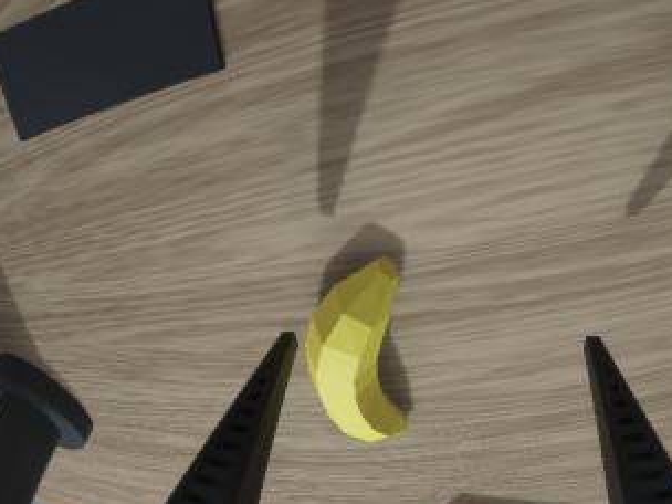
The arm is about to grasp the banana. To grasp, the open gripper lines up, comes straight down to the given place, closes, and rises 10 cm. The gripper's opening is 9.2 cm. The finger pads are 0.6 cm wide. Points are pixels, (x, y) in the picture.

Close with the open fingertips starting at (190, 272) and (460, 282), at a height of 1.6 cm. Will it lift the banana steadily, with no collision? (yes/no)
no
